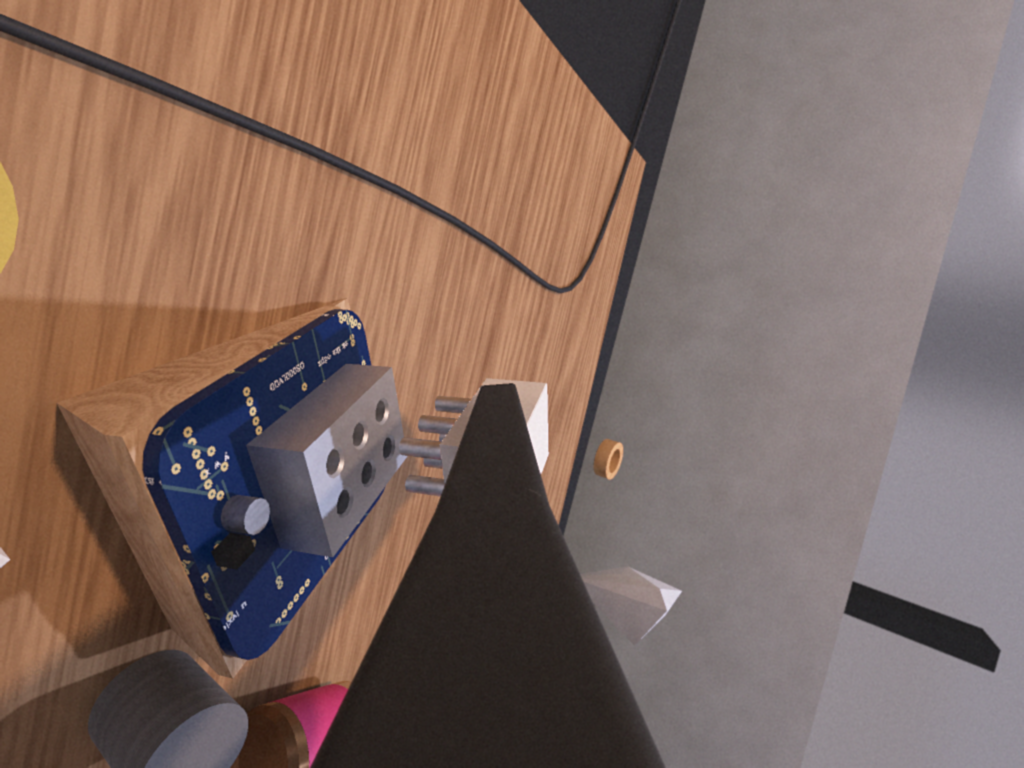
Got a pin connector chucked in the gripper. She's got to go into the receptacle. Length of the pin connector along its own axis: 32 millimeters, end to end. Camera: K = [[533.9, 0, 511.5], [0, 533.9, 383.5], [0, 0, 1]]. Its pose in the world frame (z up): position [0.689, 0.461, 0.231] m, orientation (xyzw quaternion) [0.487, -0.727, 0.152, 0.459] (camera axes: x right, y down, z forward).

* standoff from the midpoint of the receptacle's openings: 8.7 mm
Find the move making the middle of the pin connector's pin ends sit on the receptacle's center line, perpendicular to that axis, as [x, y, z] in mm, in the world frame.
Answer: [7.3, 15.2, 5.9]
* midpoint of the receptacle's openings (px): (364, 454)
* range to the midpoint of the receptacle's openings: 14.5 cm
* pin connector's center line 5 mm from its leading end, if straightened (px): (440, 443)
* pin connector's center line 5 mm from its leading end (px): (440, 443)
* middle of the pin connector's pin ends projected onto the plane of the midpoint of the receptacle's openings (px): (396, 438)
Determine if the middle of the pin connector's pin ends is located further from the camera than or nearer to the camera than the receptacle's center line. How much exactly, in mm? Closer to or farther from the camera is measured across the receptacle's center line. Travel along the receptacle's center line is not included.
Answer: further, 17.0 mm
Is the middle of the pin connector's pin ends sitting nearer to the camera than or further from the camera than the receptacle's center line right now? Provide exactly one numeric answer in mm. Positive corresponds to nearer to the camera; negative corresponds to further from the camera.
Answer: -17.0
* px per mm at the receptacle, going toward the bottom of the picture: 3.9
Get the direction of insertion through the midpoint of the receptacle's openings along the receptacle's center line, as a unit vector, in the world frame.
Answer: [0.03, 0.35, -0.94]
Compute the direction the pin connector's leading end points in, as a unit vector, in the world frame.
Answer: [0.03, 0.34, -0.94]
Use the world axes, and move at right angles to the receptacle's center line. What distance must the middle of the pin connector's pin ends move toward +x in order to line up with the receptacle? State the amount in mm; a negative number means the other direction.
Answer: +7.3
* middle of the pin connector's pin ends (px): (424, 441)
